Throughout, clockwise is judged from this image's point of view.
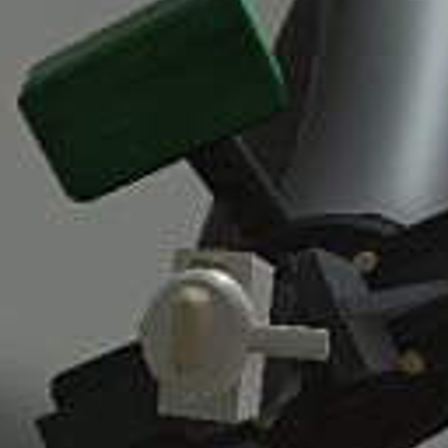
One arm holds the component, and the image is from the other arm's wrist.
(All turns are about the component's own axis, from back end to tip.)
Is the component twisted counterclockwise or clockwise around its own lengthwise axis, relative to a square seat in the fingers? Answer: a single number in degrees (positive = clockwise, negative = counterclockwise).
28.6
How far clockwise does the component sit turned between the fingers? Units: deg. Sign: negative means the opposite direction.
28.6
